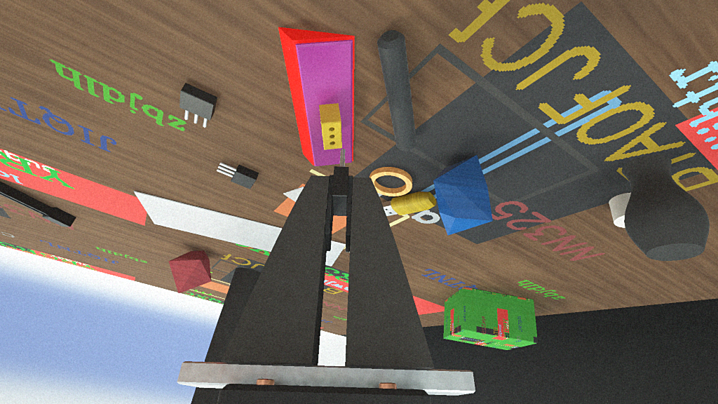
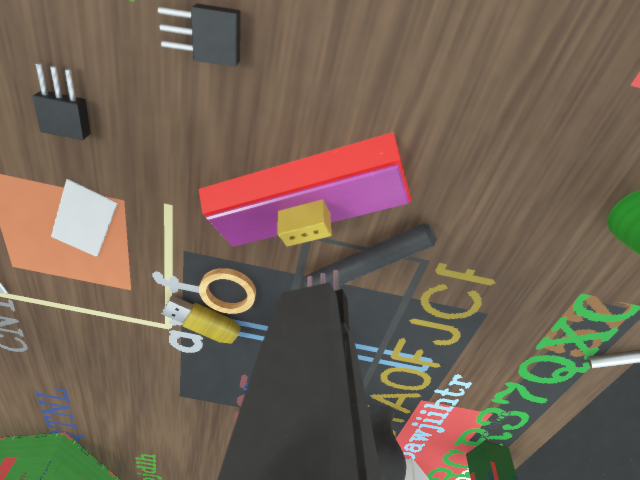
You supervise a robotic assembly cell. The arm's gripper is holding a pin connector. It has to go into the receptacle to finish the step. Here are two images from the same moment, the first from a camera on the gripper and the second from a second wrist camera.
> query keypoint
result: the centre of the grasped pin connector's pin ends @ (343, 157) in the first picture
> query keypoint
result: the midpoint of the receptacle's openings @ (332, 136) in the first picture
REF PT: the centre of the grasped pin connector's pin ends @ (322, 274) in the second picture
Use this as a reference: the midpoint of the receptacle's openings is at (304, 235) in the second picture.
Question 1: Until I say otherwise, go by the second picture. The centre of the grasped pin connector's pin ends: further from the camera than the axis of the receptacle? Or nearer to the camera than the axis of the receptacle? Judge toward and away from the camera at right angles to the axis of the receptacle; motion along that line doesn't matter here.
further
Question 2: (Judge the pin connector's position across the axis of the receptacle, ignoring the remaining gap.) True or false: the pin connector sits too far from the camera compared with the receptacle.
True
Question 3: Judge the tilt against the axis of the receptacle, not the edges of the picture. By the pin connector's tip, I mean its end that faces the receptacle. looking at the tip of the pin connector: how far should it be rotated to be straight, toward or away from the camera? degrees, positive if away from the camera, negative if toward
-10°
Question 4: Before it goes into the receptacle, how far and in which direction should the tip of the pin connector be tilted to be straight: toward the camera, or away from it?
10° toward the camera
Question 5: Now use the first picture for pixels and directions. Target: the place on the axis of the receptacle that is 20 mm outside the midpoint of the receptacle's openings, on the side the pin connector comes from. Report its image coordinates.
(337, 170)
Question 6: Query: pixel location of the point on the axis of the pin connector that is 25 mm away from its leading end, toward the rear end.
(339, 205)
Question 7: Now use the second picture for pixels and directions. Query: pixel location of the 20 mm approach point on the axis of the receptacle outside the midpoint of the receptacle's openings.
(305, 279)
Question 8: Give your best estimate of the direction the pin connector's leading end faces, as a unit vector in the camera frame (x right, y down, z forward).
[0.00, -0.70, 0.72]
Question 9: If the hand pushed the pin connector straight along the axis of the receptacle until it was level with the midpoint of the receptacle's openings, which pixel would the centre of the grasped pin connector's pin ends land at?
(321, 236)
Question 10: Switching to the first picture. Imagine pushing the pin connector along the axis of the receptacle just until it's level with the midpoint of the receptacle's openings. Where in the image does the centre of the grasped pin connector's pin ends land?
(338, 127)
